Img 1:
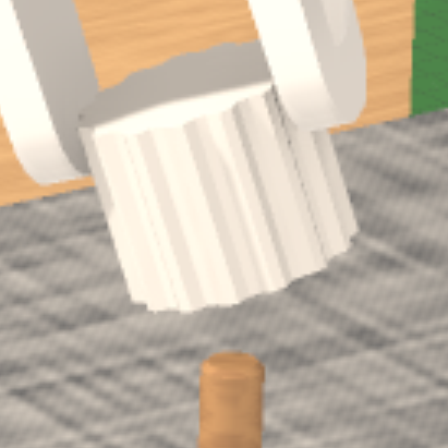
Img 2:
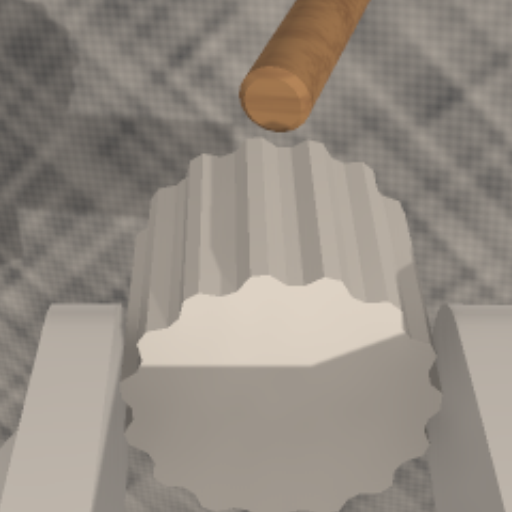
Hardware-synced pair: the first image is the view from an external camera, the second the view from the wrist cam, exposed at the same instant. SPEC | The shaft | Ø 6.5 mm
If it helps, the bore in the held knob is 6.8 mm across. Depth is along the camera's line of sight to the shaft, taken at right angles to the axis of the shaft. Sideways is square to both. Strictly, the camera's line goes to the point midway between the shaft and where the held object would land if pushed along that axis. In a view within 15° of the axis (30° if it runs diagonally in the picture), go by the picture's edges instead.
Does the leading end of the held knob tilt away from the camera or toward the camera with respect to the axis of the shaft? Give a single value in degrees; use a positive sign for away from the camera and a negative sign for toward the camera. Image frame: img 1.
-2
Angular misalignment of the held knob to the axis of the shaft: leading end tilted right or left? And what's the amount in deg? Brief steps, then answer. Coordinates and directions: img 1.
Leading end at (244, 261)
10 mm back along its center line: (216, 173)
If it were straight, that would be at (246, 170)
The difference has a component of 30.2 px left
At about 9.79 px/mm, that's 30.2 / 9.79 = 3.1 mm
Its tail end leans asin(3.1 / 10) = 18° that way, so its leading end points right
So: right, 18°
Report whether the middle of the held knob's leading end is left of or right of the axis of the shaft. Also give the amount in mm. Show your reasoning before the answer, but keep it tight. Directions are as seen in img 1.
Leading end at (244, 261), shaft at (232, 360)
Gap along the axis ≈ 6.1 mm
Pushed straight on, it lands at (242, 317)
Its miss has a component of 8.3 px right
Scale that way ≈ 9.77 px/mm
Offset = 8.3 / 9.77 = 0.8 mm
So: right, 0.8 mm
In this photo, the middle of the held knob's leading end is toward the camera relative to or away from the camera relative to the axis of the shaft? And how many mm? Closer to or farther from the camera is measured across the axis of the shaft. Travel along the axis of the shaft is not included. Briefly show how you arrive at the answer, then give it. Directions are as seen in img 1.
Img 1: leading end at (244, 261), shaft at (232, 360)
Img 2: leading end at (273, 259), shaft at (272, 103)
Let g be the gap along the axis, d the offset away from img 1's camera, and s the offset to the right in img 1
s ≈ 0.9 mm
In img 1 it looks 10.3 mm out along the axis: 0.93 g + 0.38 d = 10.3
In img 2 it looks 7.0 mm across the axis (right is positive): 0.63 d - 0.78 s = 7.0
Solving: g = 6.1 mm, d = 12.2 mm
So: away, 12.2 mm
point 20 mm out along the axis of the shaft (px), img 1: (238, 176)
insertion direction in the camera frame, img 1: [0.02, 0.91, 0.42]
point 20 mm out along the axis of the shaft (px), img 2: (197, 231)
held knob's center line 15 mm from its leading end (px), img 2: (279, 367)
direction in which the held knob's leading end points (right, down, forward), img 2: [0.00, -0.61, 0.79]
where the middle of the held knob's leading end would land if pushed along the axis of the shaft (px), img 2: (292, 220)
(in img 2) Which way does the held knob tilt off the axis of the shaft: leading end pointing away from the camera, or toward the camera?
away
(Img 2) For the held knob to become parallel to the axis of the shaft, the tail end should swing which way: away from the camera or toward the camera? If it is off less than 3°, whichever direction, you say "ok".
away
